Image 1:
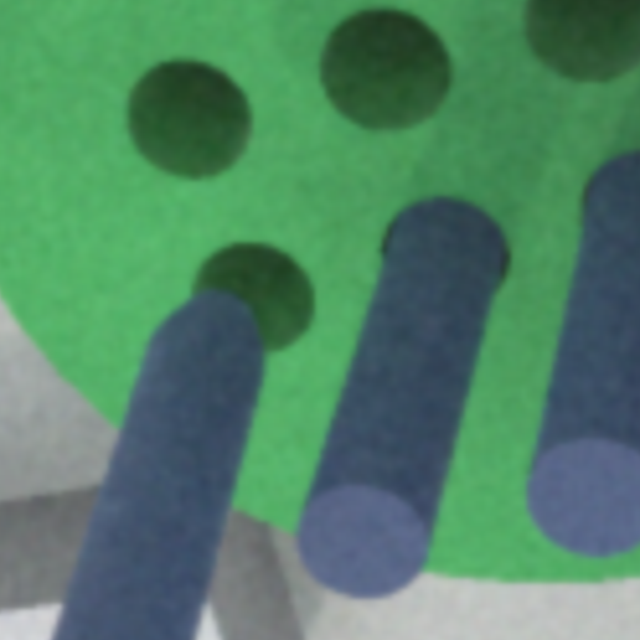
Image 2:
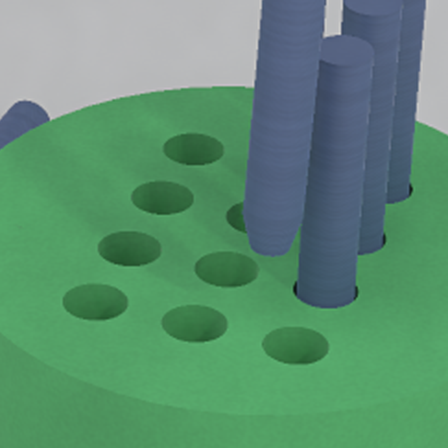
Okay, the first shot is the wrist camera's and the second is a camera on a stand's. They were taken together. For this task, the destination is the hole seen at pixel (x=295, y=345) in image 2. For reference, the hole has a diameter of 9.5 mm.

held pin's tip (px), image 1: (215, 326)
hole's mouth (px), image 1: (253, 299)
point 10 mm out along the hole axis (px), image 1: (228, 362)
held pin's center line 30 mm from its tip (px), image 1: (149, 553)
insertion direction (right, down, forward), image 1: [0.24, -0.55, 0.80]
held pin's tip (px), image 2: (269, 246)
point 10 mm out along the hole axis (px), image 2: (299, 287)
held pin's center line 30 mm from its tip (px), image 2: (288, 55)
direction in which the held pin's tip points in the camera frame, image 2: [-0.06, 0.84, 0.54]
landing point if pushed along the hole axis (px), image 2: (264, 331)
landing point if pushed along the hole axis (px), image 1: (253, 233)

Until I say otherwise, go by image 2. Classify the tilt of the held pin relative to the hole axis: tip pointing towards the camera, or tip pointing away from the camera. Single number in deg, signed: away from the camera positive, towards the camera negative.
-2

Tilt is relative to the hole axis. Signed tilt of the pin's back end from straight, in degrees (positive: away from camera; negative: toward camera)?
+2°

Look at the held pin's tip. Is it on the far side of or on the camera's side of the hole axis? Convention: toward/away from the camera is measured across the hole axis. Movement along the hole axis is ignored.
far side

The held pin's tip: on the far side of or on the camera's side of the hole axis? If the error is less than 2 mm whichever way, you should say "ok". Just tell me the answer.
far side

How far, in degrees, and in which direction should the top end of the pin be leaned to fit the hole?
2° to the left

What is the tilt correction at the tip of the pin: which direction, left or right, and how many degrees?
Right, 2°
